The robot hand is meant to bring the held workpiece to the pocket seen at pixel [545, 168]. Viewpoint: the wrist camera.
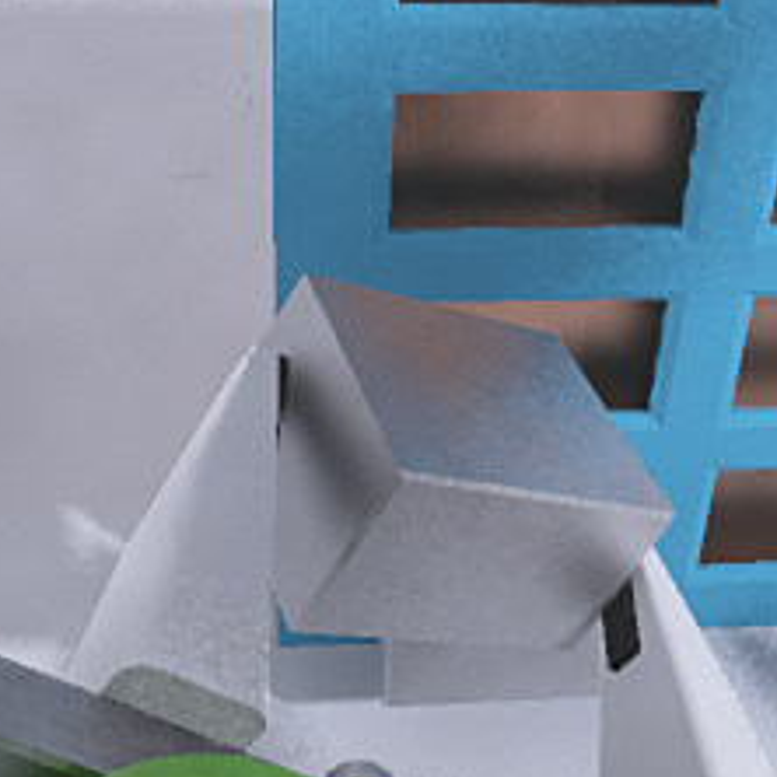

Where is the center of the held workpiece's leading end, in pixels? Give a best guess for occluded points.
[391, 370]
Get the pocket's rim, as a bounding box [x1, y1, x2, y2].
[388, 95, 707, 238]
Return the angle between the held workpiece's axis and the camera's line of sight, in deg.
49.3 degrees
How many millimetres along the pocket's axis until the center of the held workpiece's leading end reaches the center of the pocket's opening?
20 mm
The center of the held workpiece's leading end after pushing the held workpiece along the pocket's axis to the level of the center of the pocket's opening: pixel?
[382, 254]
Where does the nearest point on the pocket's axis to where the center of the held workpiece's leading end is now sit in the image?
[572, 276]
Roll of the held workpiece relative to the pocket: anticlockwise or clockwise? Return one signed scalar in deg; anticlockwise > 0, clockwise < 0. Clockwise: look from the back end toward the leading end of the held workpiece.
-30.6
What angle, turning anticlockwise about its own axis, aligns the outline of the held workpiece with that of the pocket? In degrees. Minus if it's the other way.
30.6
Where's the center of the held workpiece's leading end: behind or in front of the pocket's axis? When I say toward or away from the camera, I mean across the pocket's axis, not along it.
Behind
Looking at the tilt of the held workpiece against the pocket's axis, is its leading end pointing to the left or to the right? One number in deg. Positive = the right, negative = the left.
-17.4
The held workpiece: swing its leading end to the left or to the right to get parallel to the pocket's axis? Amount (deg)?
Right, 17.4 degrees
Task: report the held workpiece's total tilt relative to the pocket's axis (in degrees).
17.9 degrees
